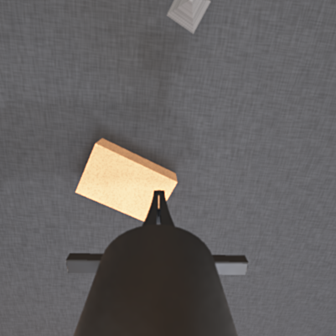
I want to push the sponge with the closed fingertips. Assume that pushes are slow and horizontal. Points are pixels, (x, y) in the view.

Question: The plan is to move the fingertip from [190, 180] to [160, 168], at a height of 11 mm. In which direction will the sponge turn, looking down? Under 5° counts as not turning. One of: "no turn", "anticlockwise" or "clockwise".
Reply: anticlockwise
